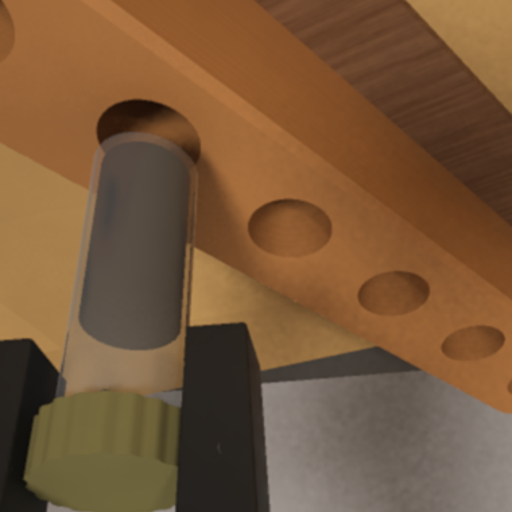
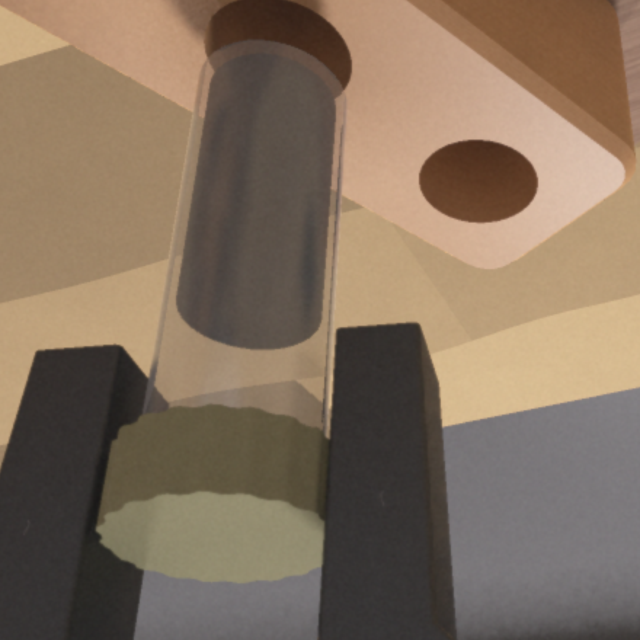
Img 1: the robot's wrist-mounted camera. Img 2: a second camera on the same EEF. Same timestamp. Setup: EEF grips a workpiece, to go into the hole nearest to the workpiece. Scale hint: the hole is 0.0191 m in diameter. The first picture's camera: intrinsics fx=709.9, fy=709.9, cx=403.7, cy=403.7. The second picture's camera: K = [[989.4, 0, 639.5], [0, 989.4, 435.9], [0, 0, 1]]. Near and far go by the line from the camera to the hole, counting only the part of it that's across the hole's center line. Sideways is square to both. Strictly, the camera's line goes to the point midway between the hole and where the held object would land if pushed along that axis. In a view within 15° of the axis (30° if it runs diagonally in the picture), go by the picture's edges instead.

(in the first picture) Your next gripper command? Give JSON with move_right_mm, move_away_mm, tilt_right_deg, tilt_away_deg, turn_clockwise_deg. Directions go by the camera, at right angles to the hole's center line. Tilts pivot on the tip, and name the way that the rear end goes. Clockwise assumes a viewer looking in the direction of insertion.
{"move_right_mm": -0.1, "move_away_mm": -0.2, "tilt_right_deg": 0, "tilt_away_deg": 0, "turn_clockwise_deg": 0}
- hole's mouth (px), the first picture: (149, 141)
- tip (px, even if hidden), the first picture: (147, 168)
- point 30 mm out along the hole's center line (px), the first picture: (137, 262)
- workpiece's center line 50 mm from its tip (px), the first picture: (122, 399)
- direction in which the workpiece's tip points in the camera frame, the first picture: [-0.10, -0.87, 0.48]
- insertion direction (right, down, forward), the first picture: [-0.10, -0.87, 0.48]
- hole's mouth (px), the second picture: (279, 57)
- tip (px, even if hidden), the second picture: (275, 93)
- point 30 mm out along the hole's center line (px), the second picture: (260, 227)
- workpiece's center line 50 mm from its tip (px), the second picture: (238, 418)
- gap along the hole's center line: 7.1 mm
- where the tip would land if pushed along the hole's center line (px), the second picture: (279, 56)
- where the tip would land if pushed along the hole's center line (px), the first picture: (150, 142)
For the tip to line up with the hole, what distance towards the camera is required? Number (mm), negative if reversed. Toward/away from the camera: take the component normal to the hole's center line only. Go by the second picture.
-0.2
